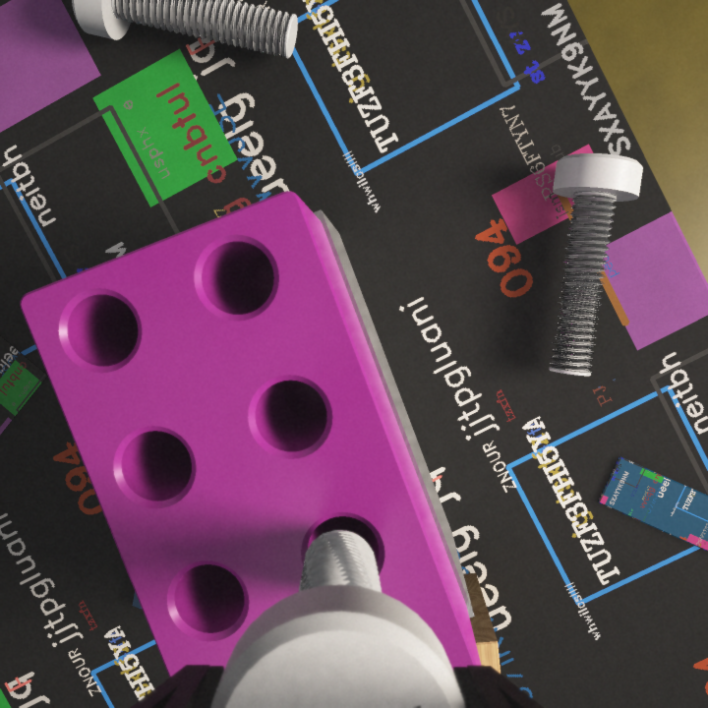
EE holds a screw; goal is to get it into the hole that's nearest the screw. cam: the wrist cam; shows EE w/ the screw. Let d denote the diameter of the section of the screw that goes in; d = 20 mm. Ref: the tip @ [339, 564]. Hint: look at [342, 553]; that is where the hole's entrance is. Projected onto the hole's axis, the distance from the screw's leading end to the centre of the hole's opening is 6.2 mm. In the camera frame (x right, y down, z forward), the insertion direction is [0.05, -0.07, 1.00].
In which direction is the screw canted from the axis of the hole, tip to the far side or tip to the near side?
far side

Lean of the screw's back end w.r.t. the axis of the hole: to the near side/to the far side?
near side

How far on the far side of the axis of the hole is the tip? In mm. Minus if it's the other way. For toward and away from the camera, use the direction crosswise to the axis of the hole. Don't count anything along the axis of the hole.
+1

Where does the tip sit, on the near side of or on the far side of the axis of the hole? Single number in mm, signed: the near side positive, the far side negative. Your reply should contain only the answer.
-1

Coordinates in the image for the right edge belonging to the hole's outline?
[378, 560]

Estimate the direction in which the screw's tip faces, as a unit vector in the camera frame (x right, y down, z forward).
[-0.02, 0.02, 1.00]

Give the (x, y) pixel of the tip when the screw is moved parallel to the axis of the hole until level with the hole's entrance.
[341, 556]
